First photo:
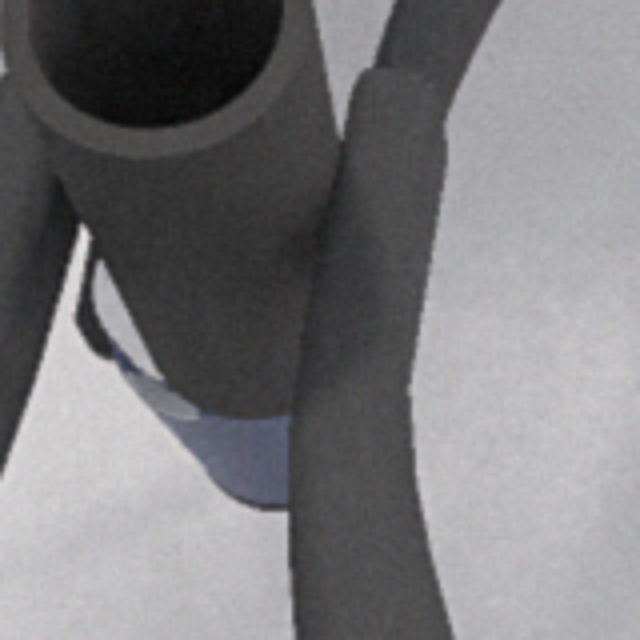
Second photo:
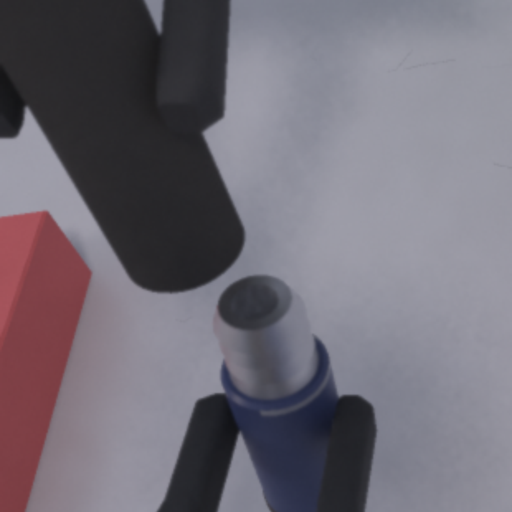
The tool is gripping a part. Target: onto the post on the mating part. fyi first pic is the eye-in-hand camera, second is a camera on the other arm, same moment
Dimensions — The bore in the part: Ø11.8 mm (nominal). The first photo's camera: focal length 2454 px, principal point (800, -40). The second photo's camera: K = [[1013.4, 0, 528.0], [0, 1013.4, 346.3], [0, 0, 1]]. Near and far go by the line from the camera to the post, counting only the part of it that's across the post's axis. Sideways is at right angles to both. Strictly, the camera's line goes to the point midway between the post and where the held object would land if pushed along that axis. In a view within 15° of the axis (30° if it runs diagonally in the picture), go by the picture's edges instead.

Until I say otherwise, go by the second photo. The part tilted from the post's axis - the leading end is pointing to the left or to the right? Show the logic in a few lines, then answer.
Leading end at (185, 249)
30 mm back along its center line: (75, 33)
If it were straight, that would be at (105, 31)
The difference has a component of 29.7 px to the left
At about 10.98 px/mm, that's 29.7 / 10.98 = 2.7 mm
Its tail end leans asin(2.7 / 30) = 5° that way, so its leading end points to the right
Answer: Right

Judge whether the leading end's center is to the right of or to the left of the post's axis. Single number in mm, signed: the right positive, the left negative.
-5.6

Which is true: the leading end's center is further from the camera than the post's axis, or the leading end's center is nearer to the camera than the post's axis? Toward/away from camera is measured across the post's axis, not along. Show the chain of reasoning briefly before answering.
The second photo: leading end at (185, 249), post at (254, 302)
The first photo: leading end at (257, 312), post at (167, 267)
Let g be the gap along the axis, d the offset away from the second photo's camera, and s the offset to the right in the second photo
s ≈ -5.6 mm
In the second photo it looks 8.2 mm out along the axis: 0.68 g + 0.73 d + 0.02 s = 8.2
In the first photo it looks -5.8 mm out along the axis: 0.38 g - 0.87 d + 0.32 s = -5.8
Solving: g = 5.0 mm, d = 6.8 mm
Answer: Further
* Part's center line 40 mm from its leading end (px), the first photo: (180, 85)
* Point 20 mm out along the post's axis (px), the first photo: (92, 166)
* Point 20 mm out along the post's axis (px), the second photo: (216, 177)
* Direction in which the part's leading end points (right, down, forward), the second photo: [0.09, 0.61, 0.78]
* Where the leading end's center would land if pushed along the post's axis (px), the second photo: (196, 277)
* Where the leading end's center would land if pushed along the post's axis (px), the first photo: (271, 334)
